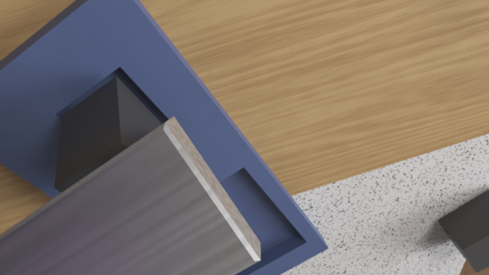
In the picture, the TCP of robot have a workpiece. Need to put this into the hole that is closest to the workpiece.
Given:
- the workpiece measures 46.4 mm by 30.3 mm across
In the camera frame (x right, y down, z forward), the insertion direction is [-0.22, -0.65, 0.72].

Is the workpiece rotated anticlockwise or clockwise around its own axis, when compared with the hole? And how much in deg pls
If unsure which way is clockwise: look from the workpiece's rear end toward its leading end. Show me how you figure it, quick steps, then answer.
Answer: Across its leading end, its midline runs from (99, 148) to (151, 112)
Matched to the hole, that would run from (99, 148) to (151, 112)
So it's rolled about 0°
Answer: 0°
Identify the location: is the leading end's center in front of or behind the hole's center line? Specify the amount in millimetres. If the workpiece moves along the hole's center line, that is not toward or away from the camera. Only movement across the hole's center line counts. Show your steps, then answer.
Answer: Leading end at (125, 130), hole at (127, 129)
Gap along the axis ≈ 4.6 mm
Pushed straight in, it lands at (124, 125)
Its miss has a component of 4.7 px toward the viewer
Scale that way ≈ 1.79 px/mm
Offset = 4.7 / 1.79 = 2.6 mm
Answer: 2.6 mm in front
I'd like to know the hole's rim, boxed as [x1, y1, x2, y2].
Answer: [55, 66, 190, 180]
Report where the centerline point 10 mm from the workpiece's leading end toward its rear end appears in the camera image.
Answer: (126, 143)
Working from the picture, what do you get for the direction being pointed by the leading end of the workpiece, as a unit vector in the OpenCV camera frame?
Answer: [-0.22, -0.66, 0.72]
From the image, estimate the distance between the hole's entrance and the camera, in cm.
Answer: 20.6 cm
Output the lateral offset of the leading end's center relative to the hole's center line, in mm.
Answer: 2.9
